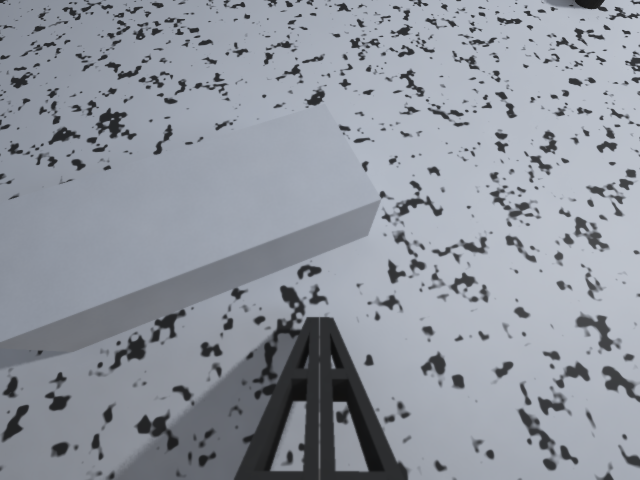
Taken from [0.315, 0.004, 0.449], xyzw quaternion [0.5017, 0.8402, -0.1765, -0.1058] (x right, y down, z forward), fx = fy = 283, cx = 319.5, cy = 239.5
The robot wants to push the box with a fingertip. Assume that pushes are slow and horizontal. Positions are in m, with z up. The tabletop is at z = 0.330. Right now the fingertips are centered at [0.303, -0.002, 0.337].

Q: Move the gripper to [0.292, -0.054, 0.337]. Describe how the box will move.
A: It slides along with almost no turn.

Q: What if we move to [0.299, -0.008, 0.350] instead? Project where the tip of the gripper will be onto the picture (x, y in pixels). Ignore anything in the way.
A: [309, 302]
